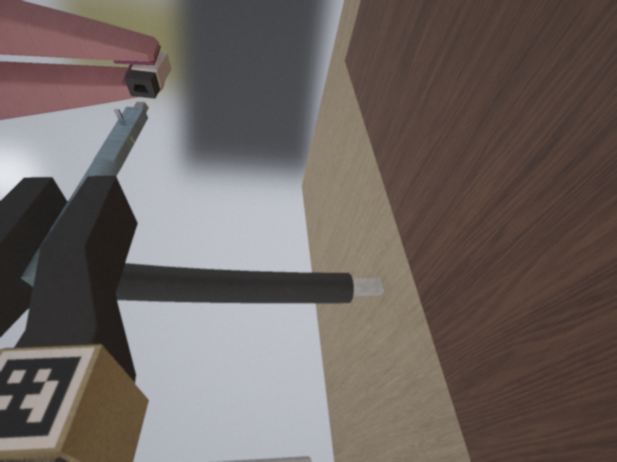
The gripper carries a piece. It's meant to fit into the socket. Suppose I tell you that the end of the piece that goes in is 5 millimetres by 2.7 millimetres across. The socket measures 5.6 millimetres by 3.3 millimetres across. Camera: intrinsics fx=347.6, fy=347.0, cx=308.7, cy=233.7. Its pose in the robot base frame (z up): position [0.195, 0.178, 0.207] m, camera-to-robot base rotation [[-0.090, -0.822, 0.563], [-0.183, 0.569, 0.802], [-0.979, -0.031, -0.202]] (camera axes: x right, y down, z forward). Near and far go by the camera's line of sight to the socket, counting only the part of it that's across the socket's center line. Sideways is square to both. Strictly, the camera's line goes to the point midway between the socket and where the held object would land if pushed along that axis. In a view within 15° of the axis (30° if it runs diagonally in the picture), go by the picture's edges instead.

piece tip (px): [141, 104]
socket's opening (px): [140, 88]
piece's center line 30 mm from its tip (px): [111, 156]
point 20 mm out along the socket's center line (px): [121, 118]
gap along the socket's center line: 9.7 mm
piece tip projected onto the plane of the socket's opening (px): [150, 90]
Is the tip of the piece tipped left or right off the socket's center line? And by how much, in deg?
0.0°
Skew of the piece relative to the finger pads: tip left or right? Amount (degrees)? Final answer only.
right, 6.2°
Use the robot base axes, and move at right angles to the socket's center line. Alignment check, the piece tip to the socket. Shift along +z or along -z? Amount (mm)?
+z, 3.7 mm
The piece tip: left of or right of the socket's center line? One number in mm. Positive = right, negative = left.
3.2
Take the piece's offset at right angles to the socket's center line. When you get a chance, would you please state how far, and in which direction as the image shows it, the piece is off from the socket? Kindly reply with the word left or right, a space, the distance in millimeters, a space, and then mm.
right 3.2 mm
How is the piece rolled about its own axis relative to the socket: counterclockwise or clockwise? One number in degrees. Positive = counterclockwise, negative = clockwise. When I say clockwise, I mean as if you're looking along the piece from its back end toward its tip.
4.2
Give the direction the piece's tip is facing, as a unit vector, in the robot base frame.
[0.99, 0.00, -0.15]
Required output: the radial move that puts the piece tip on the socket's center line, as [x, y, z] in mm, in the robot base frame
[0.6, 0.0, 3.7]
